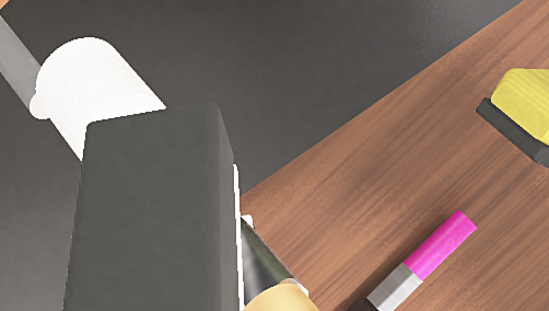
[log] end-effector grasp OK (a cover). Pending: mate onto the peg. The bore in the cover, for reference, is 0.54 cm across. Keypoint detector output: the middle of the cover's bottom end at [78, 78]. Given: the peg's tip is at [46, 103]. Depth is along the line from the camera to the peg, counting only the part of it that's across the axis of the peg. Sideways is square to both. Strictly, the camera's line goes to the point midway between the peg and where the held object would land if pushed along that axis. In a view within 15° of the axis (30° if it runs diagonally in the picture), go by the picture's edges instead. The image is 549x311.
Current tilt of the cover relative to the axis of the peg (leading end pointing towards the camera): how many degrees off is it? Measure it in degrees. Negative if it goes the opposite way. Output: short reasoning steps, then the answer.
If it were straight, the cover would be seen about 41° from end-on
It's seen about 41° from end-on
Its back end leans 41 - 41 = 0°
Final answer: 0
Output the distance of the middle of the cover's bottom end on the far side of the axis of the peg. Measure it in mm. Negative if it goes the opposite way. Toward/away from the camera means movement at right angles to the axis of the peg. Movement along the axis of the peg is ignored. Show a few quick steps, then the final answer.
Leading end at [78, 78], peg at [46, 103]
Gap along the axis ≈ 2.2 mm
Pushed straight on, it lands at [71, 69]
Its miss has a component of 10.8 px towards the camera
Scale that way ≈ 5.81 px/mm
Offset = 10.8 / 5.81 = 1.9 mm
Final answer: -1.9
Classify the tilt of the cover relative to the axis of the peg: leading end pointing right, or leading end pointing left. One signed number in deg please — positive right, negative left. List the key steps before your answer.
Leading end at [78, 78]
30 mm back along its center line: [189, 217]
If it were straight, that would be at [192, 214]
The difference has a component of 3.4 px left
At about 8.92 px/mm, that's 3.4 / 8.92 = 0.4 mm
Its back end leans asin(0.4 / 30) = 1° that way, so its leading end points right
Final answer: 1
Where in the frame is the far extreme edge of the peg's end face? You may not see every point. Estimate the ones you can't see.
[55, 114]
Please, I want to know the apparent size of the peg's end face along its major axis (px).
37 px
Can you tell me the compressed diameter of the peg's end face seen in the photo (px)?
29 px
